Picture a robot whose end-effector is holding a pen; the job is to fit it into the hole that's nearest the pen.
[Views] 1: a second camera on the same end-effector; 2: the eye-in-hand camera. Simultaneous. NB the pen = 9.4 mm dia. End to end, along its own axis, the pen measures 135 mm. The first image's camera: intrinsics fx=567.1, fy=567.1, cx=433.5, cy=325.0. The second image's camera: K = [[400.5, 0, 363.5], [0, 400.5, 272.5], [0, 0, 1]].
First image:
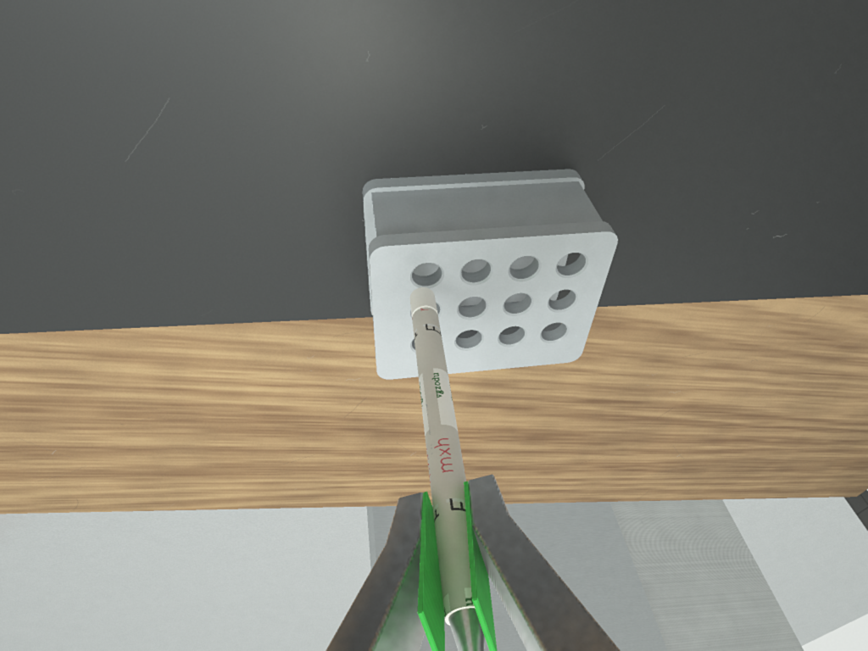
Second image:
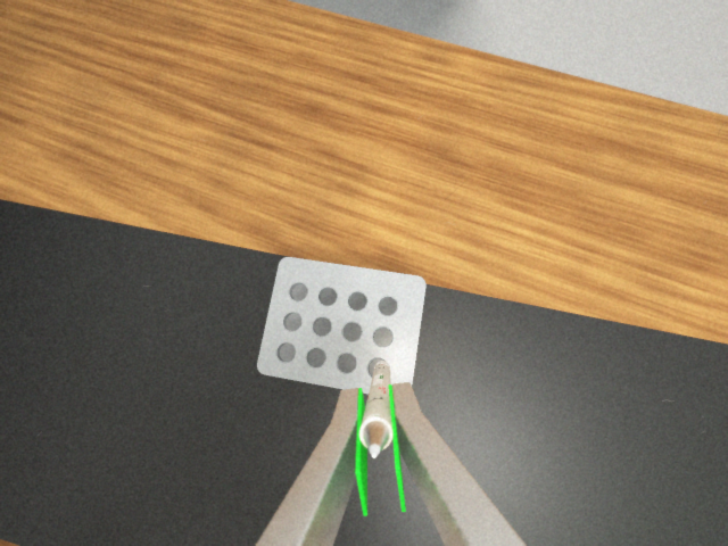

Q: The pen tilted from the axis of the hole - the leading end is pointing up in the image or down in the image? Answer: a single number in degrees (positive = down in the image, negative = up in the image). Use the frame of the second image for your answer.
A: -8

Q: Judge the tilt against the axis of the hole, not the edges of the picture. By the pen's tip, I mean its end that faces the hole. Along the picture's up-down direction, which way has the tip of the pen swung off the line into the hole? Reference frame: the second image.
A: Upward

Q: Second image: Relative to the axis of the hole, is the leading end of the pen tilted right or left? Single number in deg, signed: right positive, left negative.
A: -2

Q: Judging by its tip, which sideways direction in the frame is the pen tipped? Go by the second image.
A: Left

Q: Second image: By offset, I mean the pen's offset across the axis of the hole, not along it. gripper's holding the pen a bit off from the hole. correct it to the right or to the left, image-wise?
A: to the left

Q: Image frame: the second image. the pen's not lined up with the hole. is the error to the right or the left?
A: to the right

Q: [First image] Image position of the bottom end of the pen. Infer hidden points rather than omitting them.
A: (422, 296)

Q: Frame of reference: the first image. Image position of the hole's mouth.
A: (427, 275)

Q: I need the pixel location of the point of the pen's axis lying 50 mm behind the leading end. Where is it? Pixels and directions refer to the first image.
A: (435, 390)

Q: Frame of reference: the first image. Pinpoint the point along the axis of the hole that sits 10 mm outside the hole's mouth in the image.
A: (430, 293)

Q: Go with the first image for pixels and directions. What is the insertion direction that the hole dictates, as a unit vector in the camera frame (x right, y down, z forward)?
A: [-0.14, -0.71, 0.69]

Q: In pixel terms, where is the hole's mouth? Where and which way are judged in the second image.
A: (377, 368)

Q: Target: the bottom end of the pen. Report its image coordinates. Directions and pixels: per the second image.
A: (382, 368)

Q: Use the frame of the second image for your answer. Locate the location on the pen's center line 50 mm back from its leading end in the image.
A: (380, 386)

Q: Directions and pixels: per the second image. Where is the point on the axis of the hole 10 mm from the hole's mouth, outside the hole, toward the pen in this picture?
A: (376, 369)

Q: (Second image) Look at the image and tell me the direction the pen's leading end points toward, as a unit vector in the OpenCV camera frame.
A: [0.06, 0.08, 1.00]

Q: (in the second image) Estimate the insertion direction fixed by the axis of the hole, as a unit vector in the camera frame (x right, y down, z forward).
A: [0.09, 0.21, 0.97]

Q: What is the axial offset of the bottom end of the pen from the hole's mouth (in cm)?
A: 1.0 cm

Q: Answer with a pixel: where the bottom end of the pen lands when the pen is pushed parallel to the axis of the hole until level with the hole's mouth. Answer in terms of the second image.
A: (383, 368)

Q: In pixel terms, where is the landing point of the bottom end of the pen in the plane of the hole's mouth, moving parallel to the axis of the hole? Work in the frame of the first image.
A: (418, 278)
